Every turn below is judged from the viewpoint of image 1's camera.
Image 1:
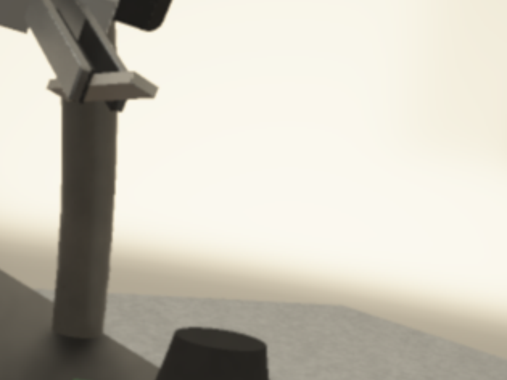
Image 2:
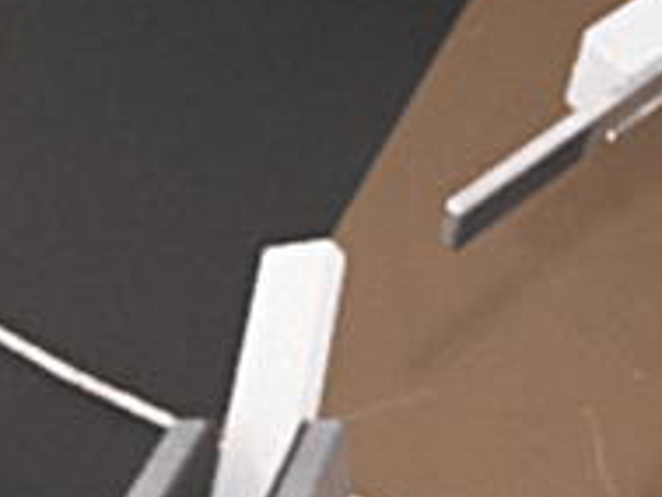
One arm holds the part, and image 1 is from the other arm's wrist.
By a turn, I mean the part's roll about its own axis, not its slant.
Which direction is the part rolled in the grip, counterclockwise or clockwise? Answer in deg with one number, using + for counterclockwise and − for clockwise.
-17

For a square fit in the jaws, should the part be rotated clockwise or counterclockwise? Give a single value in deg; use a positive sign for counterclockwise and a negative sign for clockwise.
17
